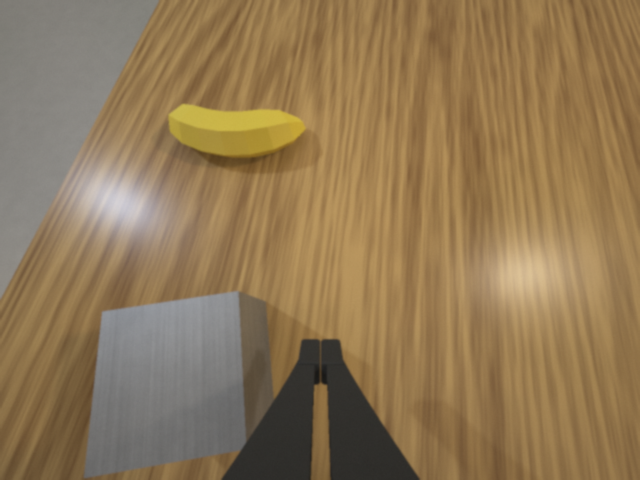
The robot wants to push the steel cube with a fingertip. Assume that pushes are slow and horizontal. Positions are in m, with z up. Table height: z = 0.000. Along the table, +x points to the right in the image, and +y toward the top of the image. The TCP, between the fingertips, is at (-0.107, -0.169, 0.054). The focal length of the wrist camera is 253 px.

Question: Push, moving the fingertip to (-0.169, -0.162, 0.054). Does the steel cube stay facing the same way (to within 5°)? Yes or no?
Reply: No

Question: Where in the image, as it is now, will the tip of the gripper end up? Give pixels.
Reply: (190, 333)
